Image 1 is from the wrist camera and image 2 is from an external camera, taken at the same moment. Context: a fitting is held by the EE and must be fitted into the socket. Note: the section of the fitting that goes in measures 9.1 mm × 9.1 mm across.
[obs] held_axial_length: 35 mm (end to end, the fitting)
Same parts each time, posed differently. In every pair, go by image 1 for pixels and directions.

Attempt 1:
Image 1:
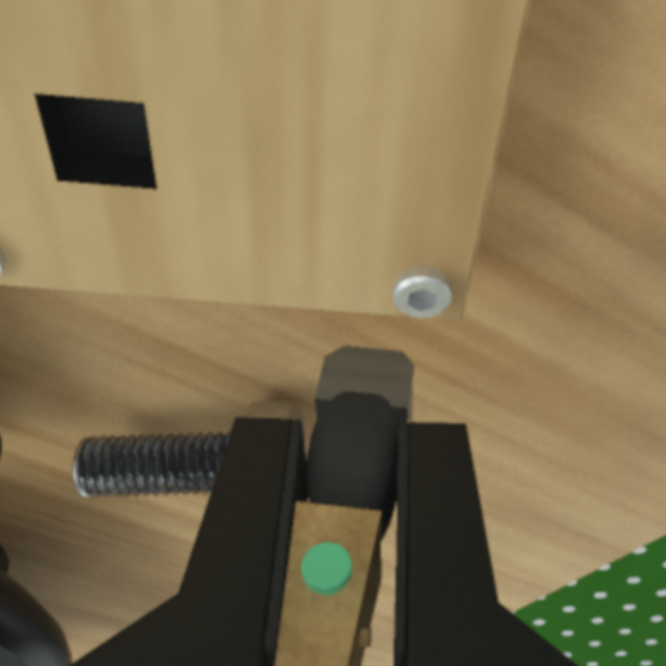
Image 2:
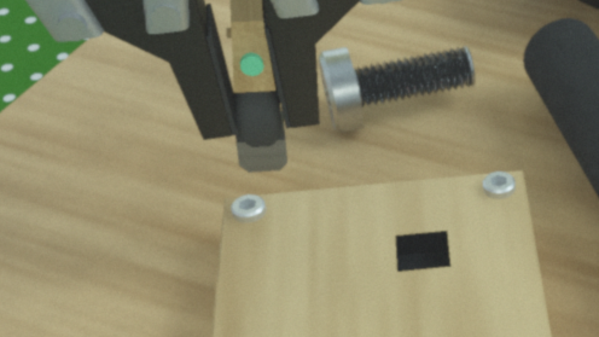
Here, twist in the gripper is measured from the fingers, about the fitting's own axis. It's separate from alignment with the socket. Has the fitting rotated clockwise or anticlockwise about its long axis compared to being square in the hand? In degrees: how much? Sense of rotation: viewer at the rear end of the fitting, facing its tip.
0°
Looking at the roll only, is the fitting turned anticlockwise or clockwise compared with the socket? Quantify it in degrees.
anticlockwise, 5°
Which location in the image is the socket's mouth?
[98, 143]
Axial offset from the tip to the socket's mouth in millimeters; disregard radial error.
11.9 mm

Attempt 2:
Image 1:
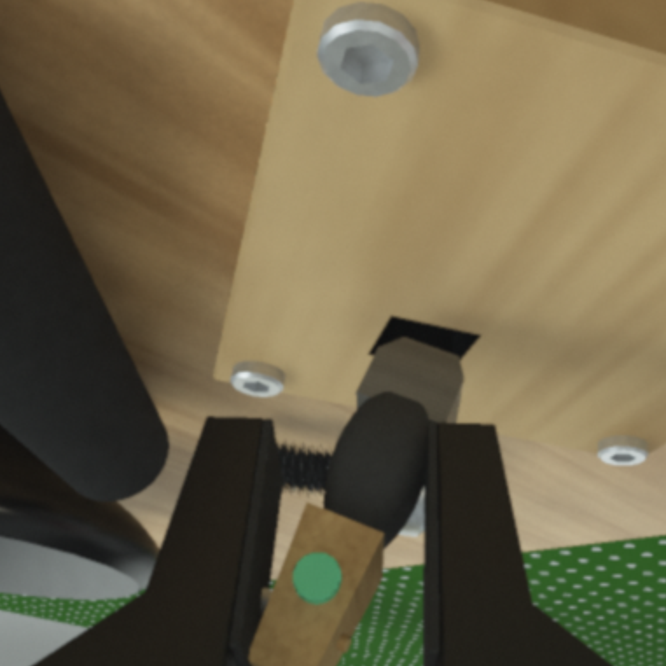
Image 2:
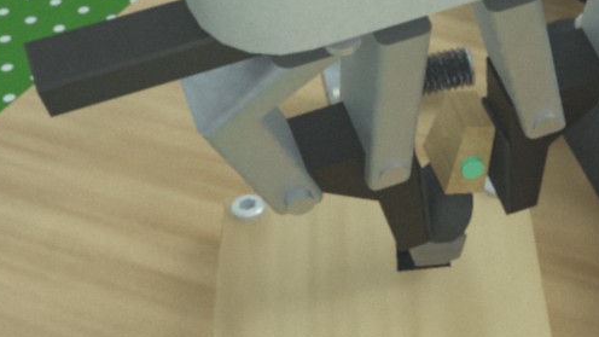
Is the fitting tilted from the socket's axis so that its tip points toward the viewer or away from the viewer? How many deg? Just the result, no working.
away, 5°
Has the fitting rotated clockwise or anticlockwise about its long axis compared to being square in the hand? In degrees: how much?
clockwise, 1°
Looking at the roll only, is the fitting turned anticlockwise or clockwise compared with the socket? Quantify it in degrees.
anticlockwise, 16°
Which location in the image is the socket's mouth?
[422, 345]
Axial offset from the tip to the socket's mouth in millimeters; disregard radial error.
5.0 mm

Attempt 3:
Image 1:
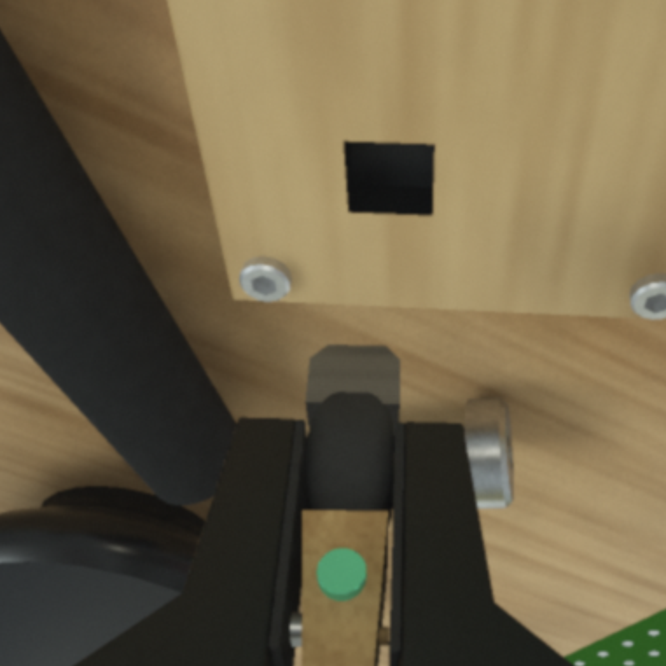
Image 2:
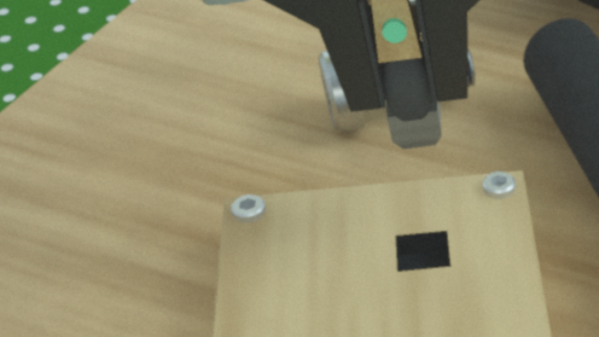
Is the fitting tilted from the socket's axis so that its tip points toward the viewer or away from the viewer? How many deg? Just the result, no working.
toward, 1°
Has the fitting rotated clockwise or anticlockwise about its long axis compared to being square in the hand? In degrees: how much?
0°
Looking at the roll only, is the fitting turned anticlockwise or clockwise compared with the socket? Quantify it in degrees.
clockwise, 1°
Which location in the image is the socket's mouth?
[389, 179]
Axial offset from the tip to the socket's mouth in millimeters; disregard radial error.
22.1 mm

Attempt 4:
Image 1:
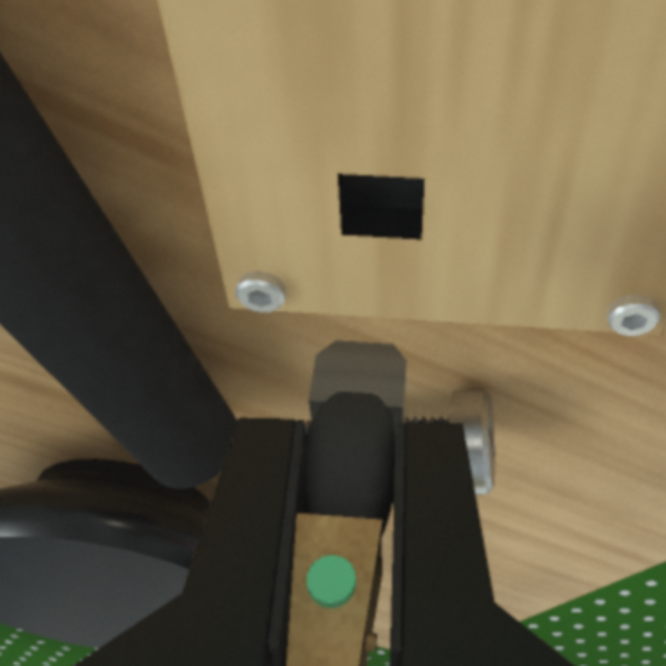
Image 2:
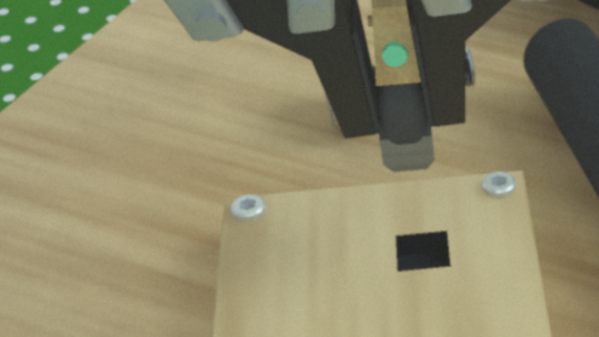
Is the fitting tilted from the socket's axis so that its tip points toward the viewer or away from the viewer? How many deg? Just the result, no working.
0°
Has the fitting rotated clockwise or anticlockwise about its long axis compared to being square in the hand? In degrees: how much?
0°
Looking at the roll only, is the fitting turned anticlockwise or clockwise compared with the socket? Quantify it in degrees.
0°
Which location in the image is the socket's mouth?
[381, 208]
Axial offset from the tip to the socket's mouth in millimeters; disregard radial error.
23.0 mm

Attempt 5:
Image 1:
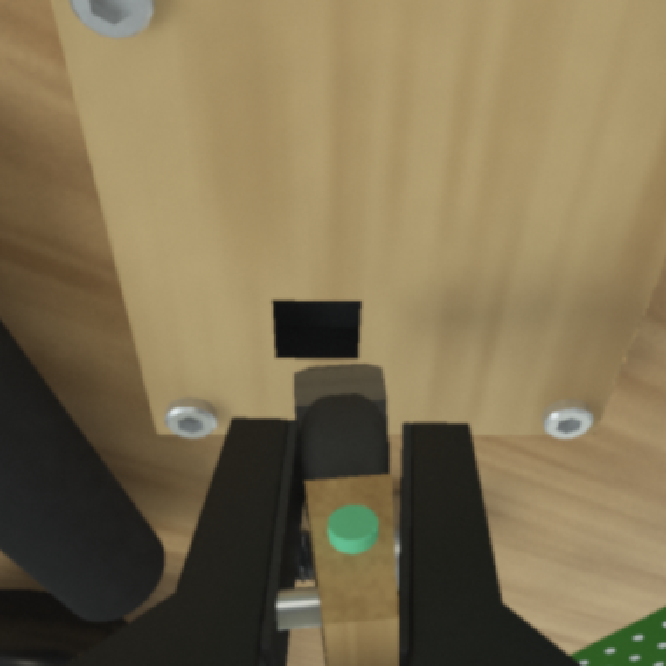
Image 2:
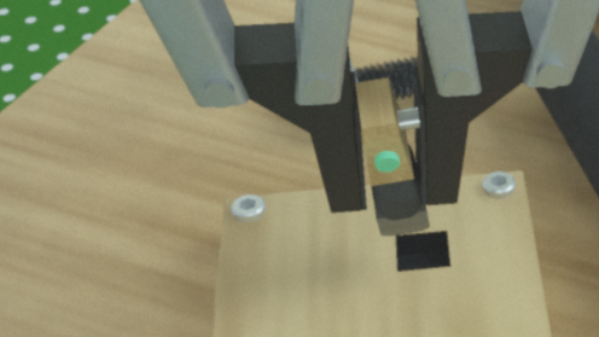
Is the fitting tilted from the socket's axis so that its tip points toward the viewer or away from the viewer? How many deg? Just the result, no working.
away, 14°
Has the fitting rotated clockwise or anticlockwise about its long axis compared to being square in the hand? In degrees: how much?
anticlockwise, 1°
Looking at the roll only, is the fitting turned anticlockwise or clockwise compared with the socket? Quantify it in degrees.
anticlockwise, 3°
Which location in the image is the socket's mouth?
[317, 330]
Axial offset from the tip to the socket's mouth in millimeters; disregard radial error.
11.4 mm

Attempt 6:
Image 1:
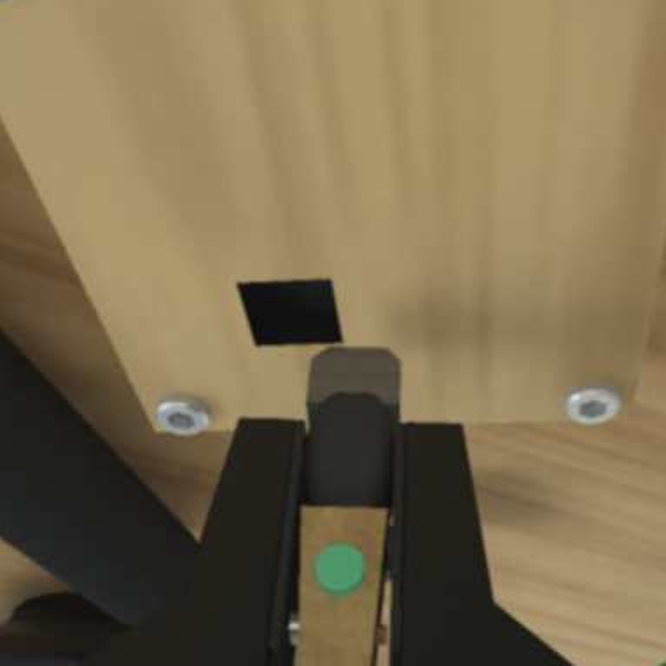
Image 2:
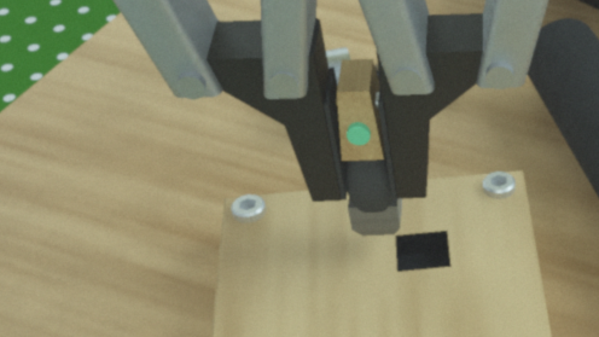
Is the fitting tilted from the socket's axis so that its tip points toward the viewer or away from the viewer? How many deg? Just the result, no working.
0°
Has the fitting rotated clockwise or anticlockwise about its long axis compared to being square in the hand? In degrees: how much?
0°
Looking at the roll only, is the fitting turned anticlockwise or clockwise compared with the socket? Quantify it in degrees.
clockwise, 5°
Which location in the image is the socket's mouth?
[291, 314]
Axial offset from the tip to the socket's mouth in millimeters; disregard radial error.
6.3 mm
